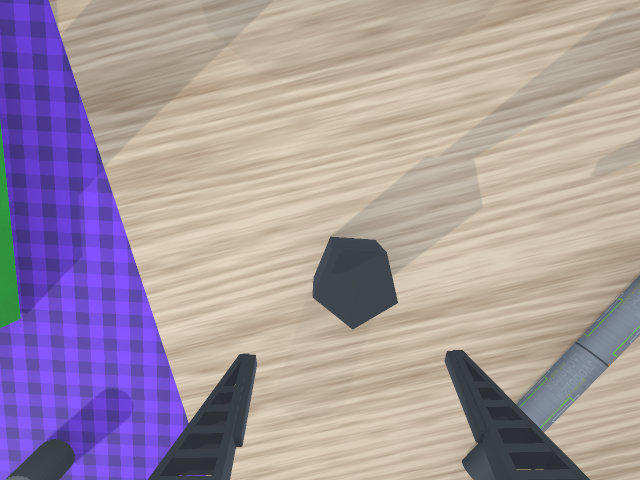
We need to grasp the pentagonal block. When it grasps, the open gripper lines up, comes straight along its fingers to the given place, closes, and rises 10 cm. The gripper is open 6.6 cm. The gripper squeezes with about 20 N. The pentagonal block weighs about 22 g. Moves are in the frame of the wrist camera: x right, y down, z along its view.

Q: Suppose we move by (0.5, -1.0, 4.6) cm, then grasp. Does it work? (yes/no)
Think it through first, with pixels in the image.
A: Open fingertips: (284, 306) and (423, 303)
Their height above the table: 0.7 cm
Way in: clear.
The fingers overlap it by 1.3 cm from their tips.
They only catch its edge, so the first finger pushes it aside.
Answer: no

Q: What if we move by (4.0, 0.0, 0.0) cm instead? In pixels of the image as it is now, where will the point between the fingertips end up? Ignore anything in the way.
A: (465, 357)

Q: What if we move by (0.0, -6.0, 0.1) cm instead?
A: (350, 186)

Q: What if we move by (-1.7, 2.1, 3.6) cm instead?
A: (306, 379)

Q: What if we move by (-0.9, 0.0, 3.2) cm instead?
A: (324, 333)

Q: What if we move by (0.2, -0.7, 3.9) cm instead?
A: (347, 315)

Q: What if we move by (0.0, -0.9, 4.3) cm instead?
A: (343, 308)
